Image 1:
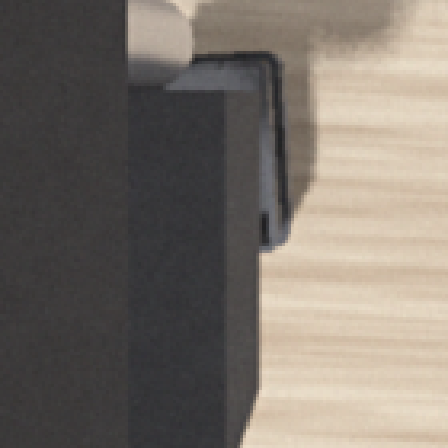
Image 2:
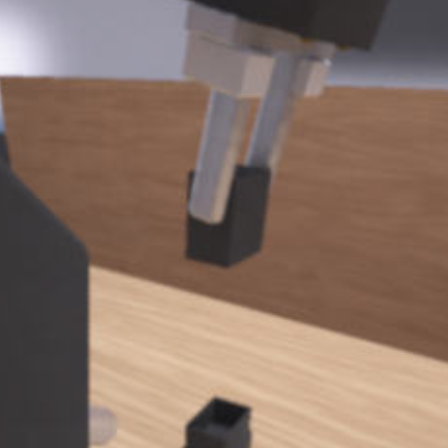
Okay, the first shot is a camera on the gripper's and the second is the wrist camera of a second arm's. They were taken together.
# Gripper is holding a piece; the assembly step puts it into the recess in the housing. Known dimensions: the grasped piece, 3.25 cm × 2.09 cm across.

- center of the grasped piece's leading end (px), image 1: [166, 238]
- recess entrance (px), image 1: [205, 160]
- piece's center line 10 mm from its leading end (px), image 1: [149, 251]
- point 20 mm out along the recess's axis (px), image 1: [192, 170]
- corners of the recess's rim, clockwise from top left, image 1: [140, 74], [258, 66], [270, 245], [152, 253]
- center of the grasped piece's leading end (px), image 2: [224, 254]
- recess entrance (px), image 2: [219, 416]
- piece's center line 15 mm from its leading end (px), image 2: [227, 218]
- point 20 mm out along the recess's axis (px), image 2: [222, 383]
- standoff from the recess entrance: 83.1 mm
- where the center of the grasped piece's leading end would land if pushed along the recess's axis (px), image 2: [213, 412]
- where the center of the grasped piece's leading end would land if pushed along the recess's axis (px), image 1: [230, 169]

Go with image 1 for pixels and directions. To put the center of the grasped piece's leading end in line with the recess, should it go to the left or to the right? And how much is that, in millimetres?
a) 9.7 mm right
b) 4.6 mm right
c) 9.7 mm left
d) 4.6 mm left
d

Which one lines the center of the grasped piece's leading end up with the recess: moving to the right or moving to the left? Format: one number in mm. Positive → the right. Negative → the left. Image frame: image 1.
-4.6

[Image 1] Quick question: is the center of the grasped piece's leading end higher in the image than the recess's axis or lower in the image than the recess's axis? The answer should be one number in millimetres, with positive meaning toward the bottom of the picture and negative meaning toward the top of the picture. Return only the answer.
+1.7

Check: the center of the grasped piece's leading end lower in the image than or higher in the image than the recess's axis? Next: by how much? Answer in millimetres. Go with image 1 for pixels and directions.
1.7 mm lower

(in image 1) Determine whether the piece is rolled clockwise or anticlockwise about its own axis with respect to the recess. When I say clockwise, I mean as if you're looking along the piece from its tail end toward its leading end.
clockwise

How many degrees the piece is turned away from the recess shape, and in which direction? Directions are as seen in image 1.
4° clockwise

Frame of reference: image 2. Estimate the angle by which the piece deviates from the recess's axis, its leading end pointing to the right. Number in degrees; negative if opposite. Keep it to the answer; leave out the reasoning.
-1
